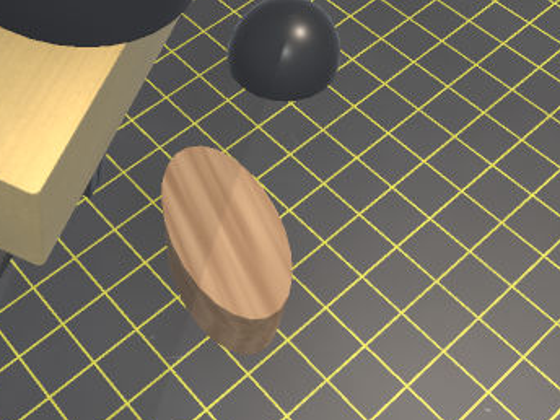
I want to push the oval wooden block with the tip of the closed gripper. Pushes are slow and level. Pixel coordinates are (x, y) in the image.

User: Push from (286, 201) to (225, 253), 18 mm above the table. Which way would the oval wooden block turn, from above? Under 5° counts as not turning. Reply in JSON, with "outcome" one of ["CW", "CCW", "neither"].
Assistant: {"outcome": "neither"}
